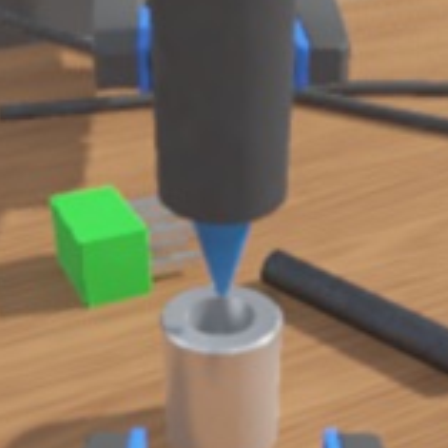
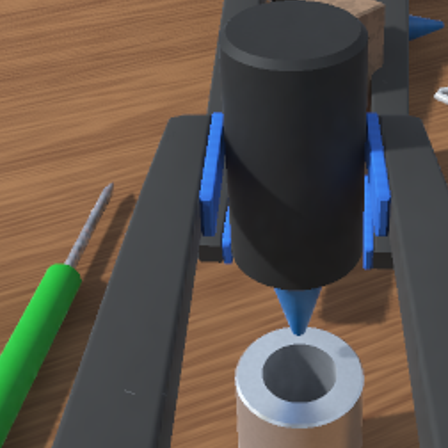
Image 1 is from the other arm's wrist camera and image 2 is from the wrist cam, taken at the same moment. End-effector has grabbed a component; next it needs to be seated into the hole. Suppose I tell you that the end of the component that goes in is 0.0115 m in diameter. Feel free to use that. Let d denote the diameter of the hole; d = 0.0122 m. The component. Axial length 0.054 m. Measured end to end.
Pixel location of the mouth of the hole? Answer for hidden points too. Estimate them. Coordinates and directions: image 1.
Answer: [220, 315]
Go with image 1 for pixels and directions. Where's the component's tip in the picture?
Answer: [221, 292]
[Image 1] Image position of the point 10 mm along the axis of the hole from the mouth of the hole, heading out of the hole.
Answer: [220, 265]
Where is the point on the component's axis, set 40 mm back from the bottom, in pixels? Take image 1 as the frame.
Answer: [222, 43]
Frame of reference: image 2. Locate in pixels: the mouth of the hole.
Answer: [299, 372]
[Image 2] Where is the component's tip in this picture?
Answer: [298, 330]
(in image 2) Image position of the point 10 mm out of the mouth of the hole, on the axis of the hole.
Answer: [299, 326]
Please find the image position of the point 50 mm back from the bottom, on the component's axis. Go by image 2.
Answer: [293, 57]
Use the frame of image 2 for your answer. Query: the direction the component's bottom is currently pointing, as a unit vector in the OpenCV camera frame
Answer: [0.02, 0.88, 0.47]
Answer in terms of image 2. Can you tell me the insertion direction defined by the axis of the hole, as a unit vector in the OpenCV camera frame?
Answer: [0.01, 0.89, 0.46]
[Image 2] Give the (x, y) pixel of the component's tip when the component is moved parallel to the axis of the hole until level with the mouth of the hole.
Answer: [298, 359]
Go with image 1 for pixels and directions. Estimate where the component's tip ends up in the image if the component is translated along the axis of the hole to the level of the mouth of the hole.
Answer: [222, 324]
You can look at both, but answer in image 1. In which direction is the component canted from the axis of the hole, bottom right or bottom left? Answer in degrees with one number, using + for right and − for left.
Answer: -1
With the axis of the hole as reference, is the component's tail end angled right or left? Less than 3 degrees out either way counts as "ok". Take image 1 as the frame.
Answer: ok
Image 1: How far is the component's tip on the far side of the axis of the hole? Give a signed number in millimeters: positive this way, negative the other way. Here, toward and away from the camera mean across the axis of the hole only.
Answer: -2.8
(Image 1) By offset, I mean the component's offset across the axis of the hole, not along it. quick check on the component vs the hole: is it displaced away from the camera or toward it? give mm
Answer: toward the camera, 2.8 mm
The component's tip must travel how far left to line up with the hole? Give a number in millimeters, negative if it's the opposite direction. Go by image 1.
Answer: 0.2
